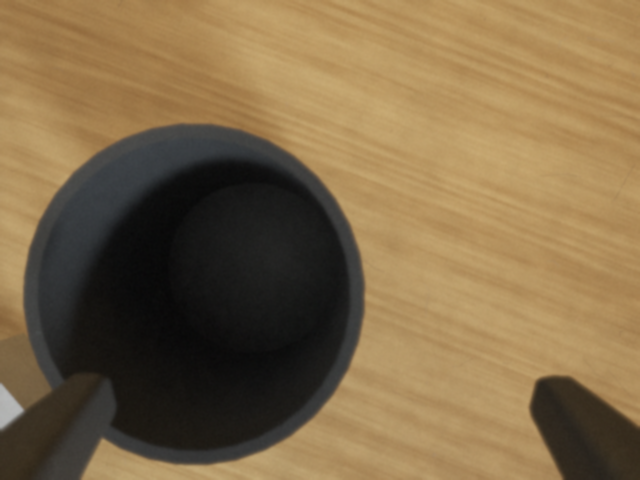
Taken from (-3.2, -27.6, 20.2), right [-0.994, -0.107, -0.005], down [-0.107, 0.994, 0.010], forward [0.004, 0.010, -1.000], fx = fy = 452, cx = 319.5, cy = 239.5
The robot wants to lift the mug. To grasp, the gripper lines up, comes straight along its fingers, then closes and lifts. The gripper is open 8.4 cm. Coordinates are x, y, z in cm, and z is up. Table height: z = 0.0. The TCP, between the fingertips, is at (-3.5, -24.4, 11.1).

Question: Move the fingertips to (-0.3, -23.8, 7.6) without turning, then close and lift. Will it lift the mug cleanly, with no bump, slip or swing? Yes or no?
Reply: Yes
